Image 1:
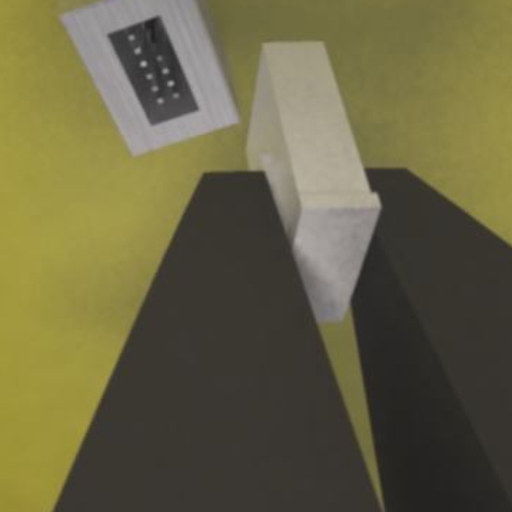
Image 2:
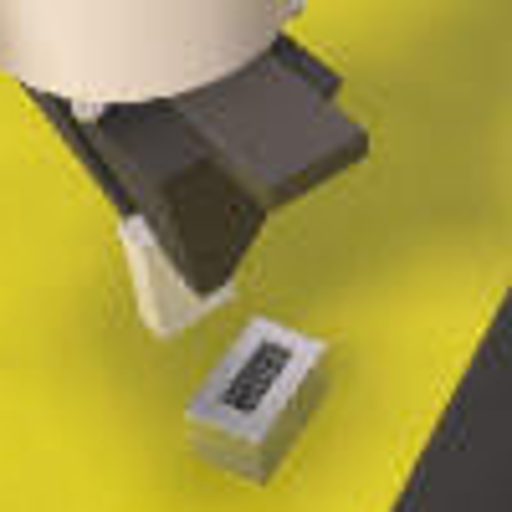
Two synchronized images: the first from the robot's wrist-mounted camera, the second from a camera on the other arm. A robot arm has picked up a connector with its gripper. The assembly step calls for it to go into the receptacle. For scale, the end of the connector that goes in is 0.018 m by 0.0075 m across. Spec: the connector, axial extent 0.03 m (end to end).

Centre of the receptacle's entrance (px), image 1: [155, 73]
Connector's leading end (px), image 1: [281, 97]
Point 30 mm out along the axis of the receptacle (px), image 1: [173, 227]
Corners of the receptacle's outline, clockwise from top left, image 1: [106, 34], [160, 14], [200, 110], [150, 126]
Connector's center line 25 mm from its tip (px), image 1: [316, 238]
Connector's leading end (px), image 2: [189, 308]
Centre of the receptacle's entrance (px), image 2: [257, 375]
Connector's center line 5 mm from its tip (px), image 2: [186, 293]
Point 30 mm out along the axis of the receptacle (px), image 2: [245, 284]
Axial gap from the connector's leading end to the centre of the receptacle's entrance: 1.17 cm
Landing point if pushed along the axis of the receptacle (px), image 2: [195, 342]
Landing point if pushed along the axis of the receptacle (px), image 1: [267, 44]
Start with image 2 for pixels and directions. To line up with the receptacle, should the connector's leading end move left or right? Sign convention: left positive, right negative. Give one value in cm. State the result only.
-1.16
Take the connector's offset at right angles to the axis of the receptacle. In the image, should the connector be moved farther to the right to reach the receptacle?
Yes
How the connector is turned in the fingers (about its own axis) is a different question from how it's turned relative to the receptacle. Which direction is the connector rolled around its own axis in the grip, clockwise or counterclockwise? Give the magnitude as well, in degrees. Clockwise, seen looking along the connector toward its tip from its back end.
0°
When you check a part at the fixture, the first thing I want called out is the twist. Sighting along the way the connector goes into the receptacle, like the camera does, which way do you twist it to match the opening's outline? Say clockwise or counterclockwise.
counterclockwise
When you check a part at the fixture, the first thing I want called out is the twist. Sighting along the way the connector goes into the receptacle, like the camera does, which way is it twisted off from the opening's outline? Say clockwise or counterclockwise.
clockwise
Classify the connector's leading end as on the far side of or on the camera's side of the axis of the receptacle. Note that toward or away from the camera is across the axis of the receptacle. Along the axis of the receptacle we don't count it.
Far side
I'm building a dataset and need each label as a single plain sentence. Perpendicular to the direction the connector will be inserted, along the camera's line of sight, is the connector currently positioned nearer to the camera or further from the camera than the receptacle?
It is positioned further from the camera.
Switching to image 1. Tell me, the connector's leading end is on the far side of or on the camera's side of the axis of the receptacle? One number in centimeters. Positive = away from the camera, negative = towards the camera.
-0.07
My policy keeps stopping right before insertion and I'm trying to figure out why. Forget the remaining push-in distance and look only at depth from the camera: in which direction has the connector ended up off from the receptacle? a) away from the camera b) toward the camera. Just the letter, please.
b
